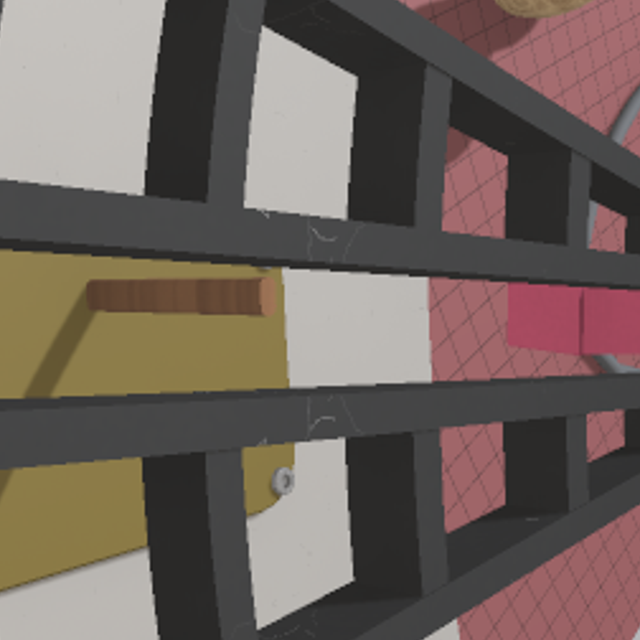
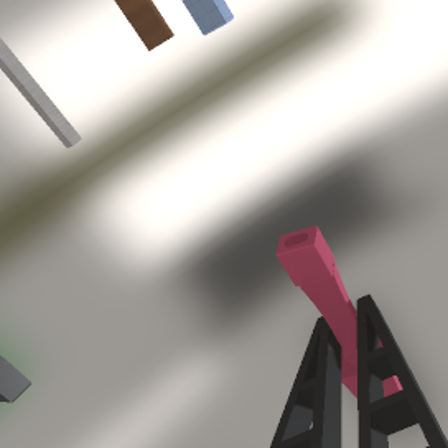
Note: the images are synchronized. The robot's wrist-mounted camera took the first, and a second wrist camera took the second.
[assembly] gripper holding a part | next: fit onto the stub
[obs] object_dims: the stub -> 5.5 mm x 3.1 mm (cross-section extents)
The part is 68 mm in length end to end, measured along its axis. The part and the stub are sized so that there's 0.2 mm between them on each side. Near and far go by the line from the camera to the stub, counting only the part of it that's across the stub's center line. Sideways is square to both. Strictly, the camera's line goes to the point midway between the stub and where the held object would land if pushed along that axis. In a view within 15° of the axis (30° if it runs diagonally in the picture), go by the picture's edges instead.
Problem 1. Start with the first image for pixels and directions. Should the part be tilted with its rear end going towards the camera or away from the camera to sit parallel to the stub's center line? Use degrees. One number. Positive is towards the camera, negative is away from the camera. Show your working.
If it were straight, the part would be seen about 52° from end-on
It's seen about 61° from end-on
Its rear end leans 61 - 52 = 9° away from the camera, so its leading end points towards the camera
Answer: 9

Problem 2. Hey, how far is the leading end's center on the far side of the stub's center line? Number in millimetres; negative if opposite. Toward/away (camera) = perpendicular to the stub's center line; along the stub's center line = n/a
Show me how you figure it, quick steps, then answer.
The first image: leading end at (520, 302), stub at (268, 296)
The second image: leading end at (296, 239), stub at (161, 43)
Let g be the gap along the axis, d the offset away from the first image's camera, and s the offset downward in the first image
s ≈ 0.4 mm
In the first image it looks 32.2 mm out along the axis: 0.62 g + 0.78 d = 32.2
In the second image it looks 47.4 mm out along the axis: 1.0 g - 0.03 d - 0.01 s = 47.4
Solving: g = 47.5 mm, d = 3.5 mm
Answer: 3.5

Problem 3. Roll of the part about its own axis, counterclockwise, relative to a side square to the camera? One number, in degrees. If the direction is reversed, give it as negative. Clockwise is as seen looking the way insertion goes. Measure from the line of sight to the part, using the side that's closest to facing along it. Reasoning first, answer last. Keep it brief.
Across its leading end, its midline runs from (520, 340) to (521, 263)
Square to the camera, that would run from (516, 341) to (525, 262)
So it's rolled about 12° counterclockwise
Answer: 12

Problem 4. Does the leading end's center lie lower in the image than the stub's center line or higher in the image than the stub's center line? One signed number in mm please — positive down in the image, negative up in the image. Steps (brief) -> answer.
Leading end at (520, 302), stub at (268, 296)
Gap along the axis ≈ 47.6 mm
Pushed straight on, it lands at (285, 299)
Its miss has a component of 2.8 px down in the image
Scale that way ≈ 6.94 px/mm
Offset = 2.8 / 6.94 = 0.4 mm
Answer: 0.4

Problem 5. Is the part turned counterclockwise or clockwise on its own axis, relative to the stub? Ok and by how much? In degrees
counterclockwise, 5°

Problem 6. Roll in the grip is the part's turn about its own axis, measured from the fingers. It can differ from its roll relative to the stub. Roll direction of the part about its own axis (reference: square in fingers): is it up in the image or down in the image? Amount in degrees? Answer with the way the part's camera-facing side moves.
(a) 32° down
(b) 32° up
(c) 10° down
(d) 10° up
c

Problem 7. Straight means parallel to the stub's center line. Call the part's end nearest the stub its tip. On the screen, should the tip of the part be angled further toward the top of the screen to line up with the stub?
No

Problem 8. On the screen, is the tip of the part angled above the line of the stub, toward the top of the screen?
Yes
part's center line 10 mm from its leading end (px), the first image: (590, 310)
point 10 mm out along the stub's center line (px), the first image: (309, 297)
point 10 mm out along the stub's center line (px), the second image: (195, 93)
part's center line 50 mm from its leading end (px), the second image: (373, 369)
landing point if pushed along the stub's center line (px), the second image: (164, 40)

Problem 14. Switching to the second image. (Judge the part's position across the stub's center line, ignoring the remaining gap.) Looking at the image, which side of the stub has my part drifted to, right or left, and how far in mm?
Right, 0.7 mm

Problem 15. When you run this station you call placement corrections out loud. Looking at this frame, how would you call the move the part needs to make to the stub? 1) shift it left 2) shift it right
1
